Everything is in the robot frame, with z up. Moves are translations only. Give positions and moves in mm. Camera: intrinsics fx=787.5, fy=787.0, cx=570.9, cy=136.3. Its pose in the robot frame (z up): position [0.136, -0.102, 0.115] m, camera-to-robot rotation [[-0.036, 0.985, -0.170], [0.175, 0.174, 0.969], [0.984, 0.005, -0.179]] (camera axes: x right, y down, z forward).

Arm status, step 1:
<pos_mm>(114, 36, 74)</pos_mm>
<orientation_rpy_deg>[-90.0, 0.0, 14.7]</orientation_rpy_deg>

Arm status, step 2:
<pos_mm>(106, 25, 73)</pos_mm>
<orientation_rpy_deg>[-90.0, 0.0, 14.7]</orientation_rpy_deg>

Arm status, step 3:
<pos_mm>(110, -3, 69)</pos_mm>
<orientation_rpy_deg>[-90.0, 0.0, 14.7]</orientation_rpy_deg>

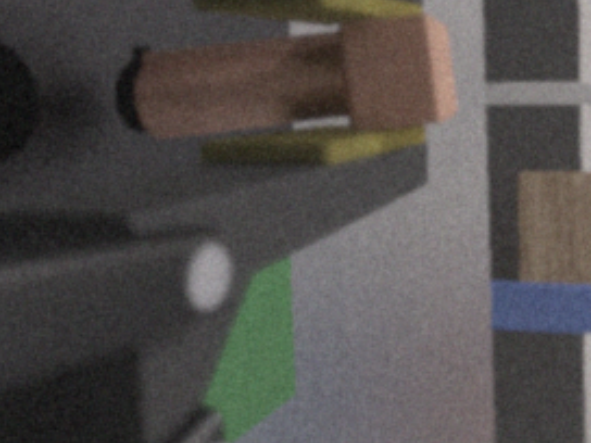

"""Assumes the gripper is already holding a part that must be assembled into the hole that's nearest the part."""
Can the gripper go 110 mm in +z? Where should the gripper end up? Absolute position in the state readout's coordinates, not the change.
(110, -3, 179)
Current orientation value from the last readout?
[-90.0, 0.0, 14.7]
